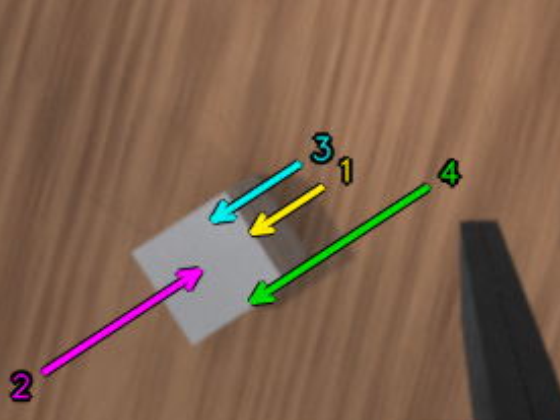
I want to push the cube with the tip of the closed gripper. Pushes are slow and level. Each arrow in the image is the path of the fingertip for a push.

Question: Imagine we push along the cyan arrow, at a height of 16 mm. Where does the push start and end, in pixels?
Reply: From [298, 164] to [214, 219]

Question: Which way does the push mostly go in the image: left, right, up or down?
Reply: left

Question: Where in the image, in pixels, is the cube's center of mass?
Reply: [227, 252]

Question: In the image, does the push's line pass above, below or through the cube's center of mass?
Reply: Above it

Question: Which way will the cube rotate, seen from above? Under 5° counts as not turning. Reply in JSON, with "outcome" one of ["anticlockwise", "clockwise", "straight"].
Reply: {"outcome": "anticlockwise"}
